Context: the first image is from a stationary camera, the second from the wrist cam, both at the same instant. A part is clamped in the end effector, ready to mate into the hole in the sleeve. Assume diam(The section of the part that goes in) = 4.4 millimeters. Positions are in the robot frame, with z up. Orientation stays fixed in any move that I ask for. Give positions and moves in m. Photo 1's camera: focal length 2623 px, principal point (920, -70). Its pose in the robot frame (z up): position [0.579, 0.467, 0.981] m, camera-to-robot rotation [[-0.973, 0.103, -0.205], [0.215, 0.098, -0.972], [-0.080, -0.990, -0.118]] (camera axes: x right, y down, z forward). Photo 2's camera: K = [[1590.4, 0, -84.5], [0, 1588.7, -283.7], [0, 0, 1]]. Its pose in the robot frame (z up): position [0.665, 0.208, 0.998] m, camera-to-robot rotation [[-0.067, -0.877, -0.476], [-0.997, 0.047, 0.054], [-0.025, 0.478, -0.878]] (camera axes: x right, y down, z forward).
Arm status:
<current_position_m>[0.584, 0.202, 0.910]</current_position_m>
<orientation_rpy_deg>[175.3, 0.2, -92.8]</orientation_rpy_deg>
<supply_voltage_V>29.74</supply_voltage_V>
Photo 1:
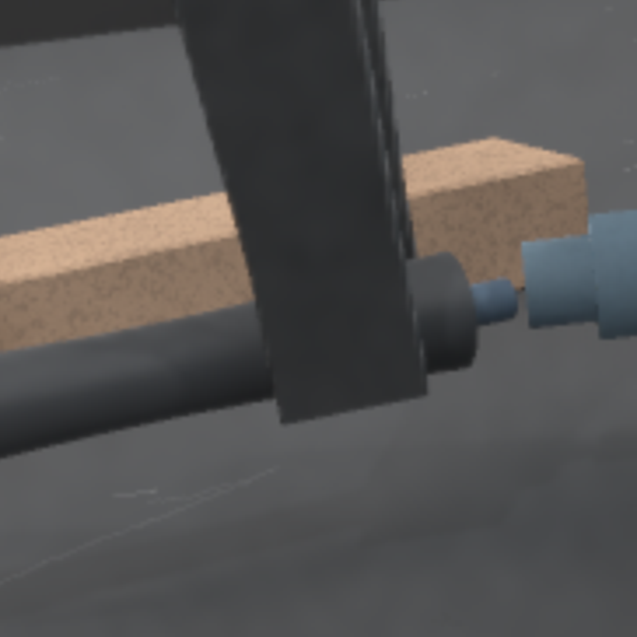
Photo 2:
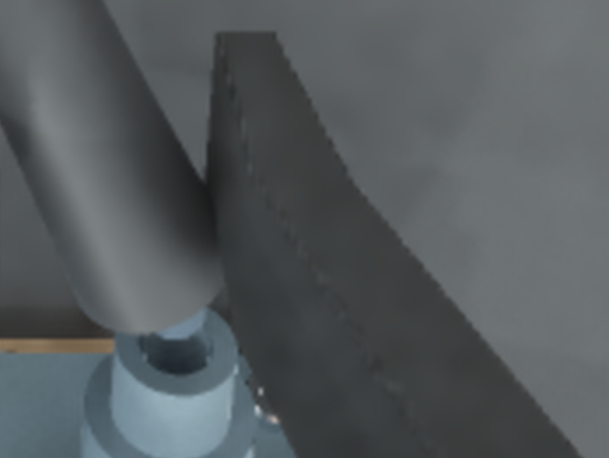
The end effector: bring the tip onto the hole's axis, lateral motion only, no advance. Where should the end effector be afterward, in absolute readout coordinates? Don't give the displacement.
[0.584, 0.202, 0.911]
